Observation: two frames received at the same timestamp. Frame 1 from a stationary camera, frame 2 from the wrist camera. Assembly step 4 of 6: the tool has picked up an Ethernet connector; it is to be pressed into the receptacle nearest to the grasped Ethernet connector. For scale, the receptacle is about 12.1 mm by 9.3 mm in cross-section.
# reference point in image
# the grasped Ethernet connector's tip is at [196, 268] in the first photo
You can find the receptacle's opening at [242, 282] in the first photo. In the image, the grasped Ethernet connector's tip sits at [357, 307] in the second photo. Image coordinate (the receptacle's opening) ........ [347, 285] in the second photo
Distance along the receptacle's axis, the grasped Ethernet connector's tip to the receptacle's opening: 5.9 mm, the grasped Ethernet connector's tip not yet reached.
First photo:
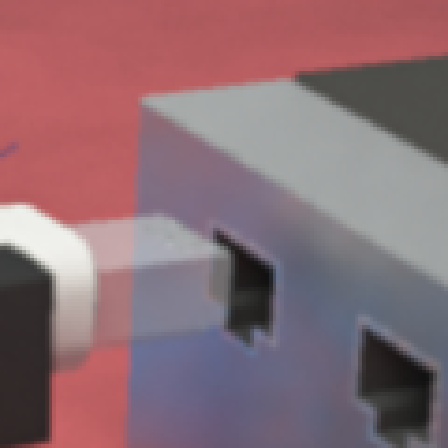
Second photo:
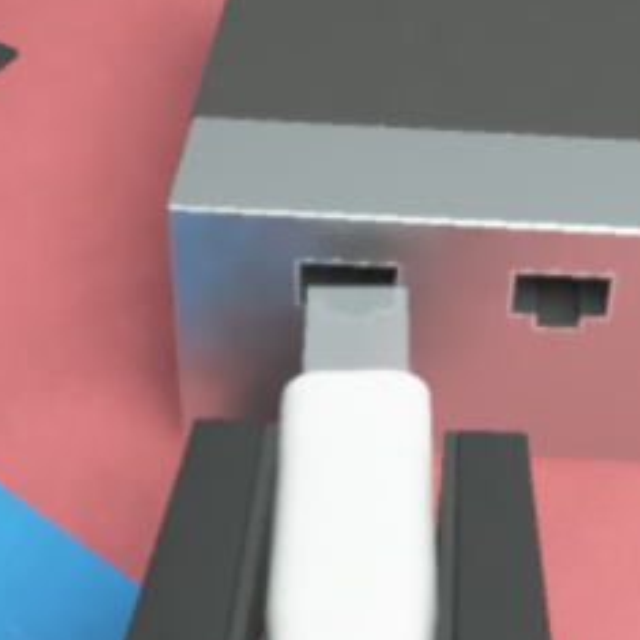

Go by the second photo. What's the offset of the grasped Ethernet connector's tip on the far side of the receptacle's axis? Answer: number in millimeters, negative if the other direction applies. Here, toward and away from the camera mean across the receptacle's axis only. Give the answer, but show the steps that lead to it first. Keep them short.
The second photo: tip at [357, 307], receptacle at [347, 285]
The first photo: tip at [196, 268], receptacle at [242, 282]
Let g be the gap along the axis, d the offset away from the second photo's camera, and s the offset to the right in the second photo
s ≈ 1.4 mm
In the second photo it looks 2.4 mm out along the axis: 0.73 g + 0.69 d = 2.4
In the first photo it looks -1.8 mm across the axis (down is positive): 0.89 d + 0.45 s = -1.8
Solving: g = 5.9 mm, d = -2.7 mm
Answer: -2.7
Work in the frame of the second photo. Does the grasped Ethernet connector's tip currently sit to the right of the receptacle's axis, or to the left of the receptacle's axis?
Right
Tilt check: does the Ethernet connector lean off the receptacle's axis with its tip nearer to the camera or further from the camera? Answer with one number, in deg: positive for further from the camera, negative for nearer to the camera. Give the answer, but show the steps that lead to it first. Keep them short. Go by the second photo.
If it were straight, the Ethernet connector would be seen about 47° from end-on
It's seen about 45° from end-on
Its tail end leans 47 - 45 = 2° nearer to the camera, so its tip points further from the camera
Answer: 2
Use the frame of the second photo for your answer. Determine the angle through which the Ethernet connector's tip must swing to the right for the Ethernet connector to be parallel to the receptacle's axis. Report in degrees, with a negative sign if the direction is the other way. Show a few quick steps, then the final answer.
Tip at [357, 307]
30 mm back along its center line: [353, 532]
If it were straight, that would be at [331, 540]
The difference has a component of 20.3 px to the right
At about 10.1 px/mm, that's 20.3 / 10.1 = 2.0 mm
Its tail end leans asin(2.0 / 30) = 4° that way, so its tip points to the left
Answer: 4
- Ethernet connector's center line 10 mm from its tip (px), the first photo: [101, 280]
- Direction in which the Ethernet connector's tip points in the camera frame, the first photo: [0.87, -0.15, 0.46]
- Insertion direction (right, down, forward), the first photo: [0.91, -0.16, 0.39]
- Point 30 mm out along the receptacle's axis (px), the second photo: [321, 503]
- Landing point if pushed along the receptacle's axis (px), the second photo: [361, 269]
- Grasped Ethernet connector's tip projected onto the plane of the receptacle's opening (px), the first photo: [252, 260]
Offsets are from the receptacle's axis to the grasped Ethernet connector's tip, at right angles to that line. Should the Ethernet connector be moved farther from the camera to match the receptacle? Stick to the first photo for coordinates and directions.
Yes
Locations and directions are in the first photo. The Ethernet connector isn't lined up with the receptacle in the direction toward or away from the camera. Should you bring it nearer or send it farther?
Farther
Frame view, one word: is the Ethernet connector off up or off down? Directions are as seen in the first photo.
up
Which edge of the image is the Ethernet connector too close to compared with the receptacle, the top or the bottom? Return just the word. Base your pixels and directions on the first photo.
top
